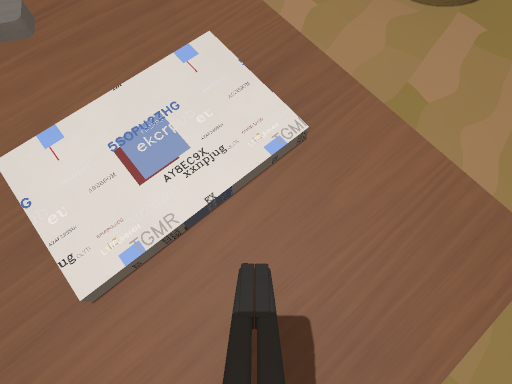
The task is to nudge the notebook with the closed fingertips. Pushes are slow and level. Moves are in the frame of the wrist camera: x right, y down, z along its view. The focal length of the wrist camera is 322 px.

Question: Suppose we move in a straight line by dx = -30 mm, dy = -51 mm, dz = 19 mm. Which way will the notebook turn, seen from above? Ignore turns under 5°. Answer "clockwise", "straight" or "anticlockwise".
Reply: anticlockwise
